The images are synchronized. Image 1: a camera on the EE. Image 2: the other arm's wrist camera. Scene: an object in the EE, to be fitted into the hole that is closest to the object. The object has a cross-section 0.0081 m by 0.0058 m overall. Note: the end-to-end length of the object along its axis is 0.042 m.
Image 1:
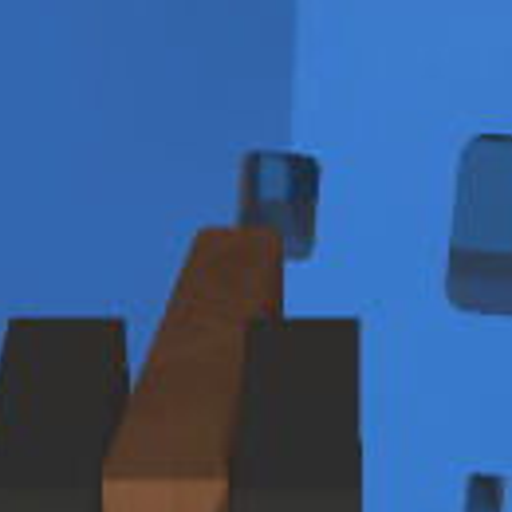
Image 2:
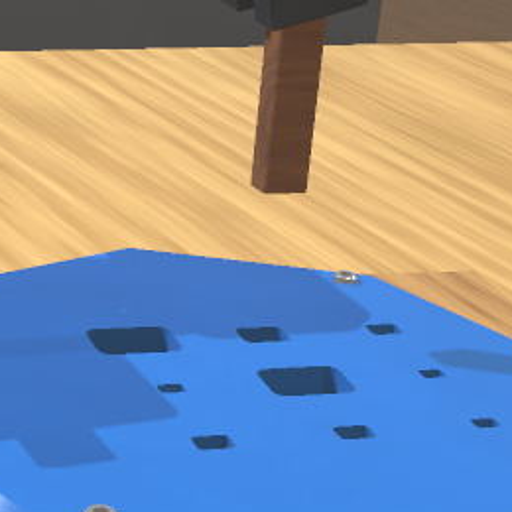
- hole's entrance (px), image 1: (277, 206)
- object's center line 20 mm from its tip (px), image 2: (292, 62)
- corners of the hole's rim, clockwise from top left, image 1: (242, 149), (321, 156), (312, 262), (234, 255)
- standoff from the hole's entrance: 24.7 mm
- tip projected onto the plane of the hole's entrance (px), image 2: (262, 330)
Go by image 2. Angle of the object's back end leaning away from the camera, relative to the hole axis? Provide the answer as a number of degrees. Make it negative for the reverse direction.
1
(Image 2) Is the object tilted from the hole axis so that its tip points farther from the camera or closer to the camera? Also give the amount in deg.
closer, 1°
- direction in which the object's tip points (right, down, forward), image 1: [0.02, -0.36, 0.93]
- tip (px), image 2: (278, 188)
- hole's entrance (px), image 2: (263, 334)
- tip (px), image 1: (239, 286)
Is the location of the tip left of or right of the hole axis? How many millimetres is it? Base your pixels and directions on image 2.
left, 0.3 mm
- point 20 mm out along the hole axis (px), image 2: (276, 219)
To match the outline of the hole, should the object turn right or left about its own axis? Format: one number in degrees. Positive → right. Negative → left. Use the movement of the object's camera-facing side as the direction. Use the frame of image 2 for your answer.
-5
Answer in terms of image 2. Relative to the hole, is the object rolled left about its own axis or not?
no
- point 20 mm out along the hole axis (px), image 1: (266, 276)
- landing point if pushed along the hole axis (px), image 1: (256, 198)
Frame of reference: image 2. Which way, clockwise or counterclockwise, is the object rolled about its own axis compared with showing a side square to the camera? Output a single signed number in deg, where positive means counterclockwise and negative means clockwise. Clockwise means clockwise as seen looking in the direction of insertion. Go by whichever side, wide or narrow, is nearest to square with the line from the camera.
29
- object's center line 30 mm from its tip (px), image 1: (193, 442)
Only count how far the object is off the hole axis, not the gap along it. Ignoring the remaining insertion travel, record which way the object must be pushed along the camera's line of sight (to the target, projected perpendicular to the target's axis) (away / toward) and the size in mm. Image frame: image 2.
Toward, 1.7 mm
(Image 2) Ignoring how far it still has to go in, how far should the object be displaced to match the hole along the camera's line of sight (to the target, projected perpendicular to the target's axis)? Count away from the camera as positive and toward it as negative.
-1.7 mm
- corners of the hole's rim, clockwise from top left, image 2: (233, 328), (279, 326), (293, 340), (246, 342)
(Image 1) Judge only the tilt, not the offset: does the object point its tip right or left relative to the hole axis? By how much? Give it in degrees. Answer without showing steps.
right, 1°
